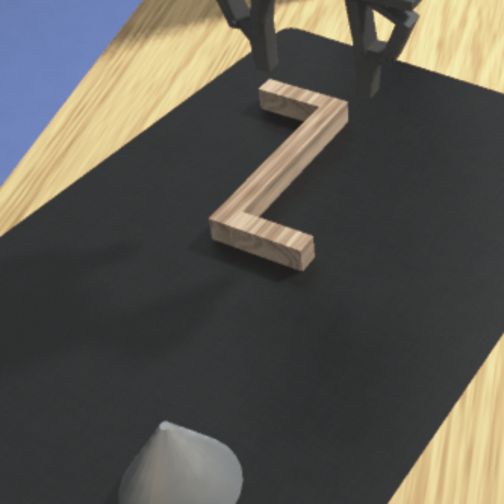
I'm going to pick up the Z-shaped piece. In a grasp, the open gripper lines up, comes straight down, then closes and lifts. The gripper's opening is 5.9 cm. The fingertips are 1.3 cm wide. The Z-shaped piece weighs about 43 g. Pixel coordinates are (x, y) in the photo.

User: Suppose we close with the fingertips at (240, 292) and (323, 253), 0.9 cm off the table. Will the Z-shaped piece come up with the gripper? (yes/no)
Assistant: no
